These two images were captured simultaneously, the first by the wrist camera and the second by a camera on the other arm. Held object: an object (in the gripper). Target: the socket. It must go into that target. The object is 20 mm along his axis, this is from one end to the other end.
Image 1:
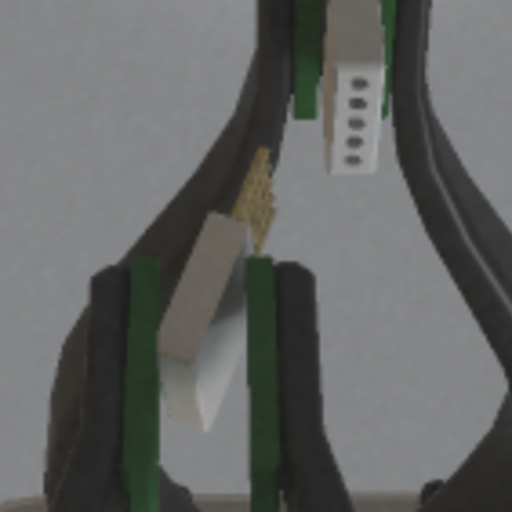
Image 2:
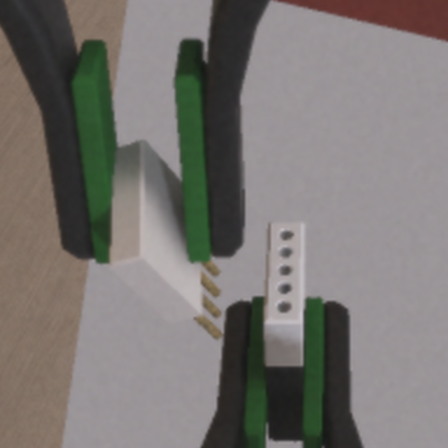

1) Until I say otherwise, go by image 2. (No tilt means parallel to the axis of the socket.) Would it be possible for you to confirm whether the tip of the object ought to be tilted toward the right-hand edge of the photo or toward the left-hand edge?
It ought to be tilted toward the left-hand edge.
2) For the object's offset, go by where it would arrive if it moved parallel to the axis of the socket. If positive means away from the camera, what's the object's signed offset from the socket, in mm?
-4.3 mm
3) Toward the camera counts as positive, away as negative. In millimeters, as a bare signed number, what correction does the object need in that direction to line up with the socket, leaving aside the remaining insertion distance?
-4.3
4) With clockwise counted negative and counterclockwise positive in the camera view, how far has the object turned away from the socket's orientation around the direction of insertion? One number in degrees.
+3°
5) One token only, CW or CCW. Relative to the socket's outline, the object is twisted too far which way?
CCW
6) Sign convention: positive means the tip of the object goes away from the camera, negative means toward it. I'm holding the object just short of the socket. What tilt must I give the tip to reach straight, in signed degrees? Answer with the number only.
-8
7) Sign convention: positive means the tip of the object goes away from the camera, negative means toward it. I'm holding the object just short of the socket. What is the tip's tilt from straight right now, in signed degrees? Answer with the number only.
8
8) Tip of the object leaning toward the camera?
No
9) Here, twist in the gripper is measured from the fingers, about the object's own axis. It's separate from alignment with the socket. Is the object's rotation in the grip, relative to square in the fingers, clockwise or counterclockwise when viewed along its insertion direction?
Counterclockwise
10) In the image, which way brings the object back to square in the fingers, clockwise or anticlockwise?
clockwise
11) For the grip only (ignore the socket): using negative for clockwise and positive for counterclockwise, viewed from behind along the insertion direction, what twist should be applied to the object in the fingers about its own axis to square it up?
-4°
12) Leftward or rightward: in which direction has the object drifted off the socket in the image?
Leftward
